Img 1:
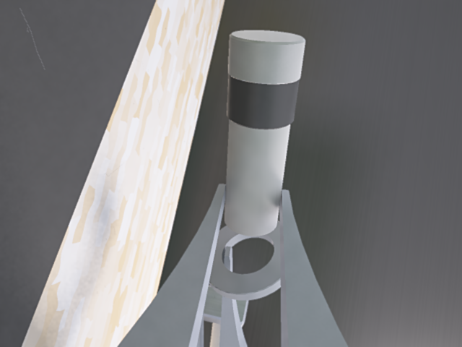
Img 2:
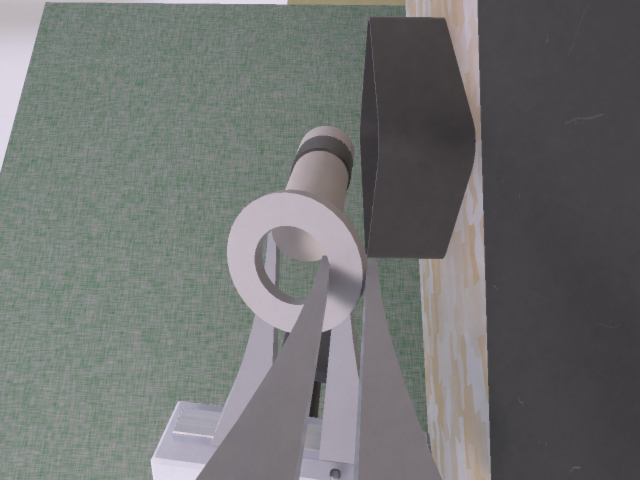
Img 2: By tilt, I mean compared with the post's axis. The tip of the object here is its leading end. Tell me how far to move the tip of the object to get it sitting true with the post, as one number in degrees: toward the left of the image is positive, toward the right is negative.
19.0°

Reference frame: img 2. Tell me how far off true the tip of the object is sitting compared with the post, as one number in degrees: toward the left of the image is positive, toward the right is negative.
-19.0°

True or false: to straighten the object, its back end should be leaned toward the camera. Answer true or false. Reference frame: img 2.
false

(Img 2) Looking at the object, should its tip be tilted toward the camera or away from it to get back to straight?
toward

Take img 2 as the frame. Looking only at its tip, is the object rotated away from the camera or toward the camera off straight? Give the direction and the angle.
Away from the camera, 7.3°
